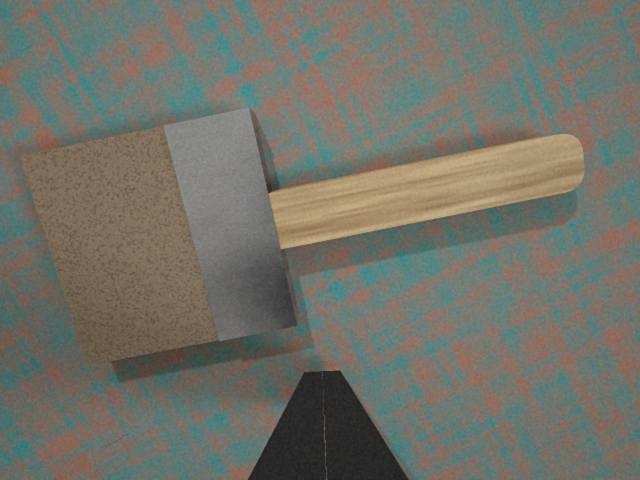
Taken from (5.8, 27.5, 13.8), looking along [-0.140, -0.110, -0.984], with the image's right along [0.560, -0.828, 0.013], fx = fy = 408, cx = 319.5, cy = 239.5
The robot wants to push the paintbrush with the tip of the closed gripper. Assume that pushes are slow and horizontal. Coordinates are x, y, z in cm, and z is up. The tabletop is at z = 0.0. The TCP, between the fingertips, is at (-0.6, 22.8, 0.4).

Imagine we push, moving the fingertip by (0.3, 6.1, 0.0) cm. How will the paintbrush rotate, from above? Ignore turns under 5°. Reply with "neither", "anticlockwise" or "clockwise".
clockwise
